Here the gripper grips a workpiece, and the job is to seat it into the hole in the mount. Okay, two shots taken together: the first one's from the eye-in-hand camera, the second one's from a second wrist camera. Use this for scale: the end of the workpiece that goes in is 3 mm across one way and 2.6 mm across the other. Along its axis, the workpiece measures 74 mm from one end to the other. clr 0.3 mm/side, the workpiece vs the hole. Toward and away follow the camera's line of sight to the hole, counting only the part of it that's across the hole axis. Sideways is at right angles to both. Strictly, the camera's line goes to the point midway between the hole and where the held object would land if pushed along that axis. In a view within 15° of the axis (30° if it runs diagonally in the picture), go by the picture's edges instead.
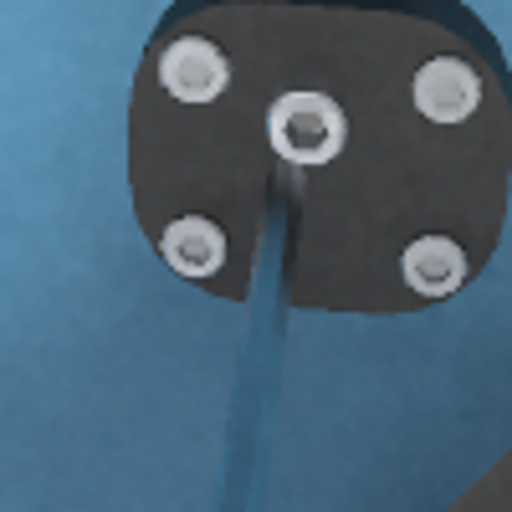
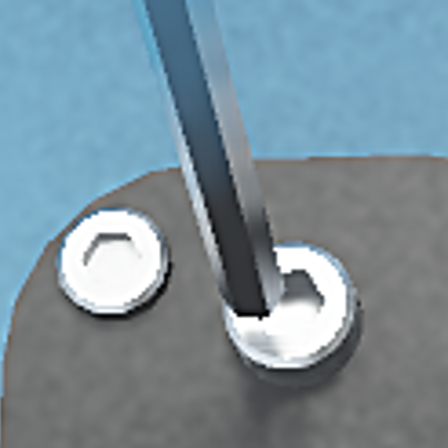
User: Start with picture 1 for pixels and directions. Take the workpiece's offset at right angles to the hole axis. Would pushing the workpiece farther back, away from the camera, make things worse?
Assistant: Yes
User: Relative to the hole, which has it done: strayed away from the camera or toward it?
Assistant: away
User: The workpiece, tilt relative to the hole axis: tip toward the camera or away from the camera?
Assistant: Away
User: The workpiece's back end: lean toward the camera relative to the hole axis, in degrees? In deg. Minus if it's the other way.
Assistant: 3
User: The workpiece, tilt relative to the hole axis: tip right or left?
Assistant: Left
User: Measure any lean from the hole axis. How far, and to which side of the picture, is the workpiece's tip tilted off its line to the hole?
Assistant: 2° to the left
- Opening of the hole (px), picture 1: [306, 131]
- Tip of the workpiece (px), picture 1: [286, 175]
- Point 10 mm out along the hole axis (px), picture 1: [294, 189]
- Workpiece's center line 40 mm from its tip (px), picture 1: [249, 429]
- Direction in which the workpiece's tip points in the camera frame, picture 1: [0.01, -0.59, 0.81]
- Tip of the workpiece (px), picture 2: [253, 293]
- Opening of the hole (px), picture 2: [288, 302]
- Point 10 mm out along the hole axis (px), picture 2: [261, 239]
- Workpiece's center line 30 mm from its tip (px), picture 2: [178, 25]
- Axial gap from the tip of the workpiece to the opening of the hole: 5.5 mm
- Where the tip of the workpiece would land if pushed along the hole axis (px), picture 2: [268, 326]
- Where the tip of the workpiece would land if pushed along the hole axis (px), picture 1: [293, 144]
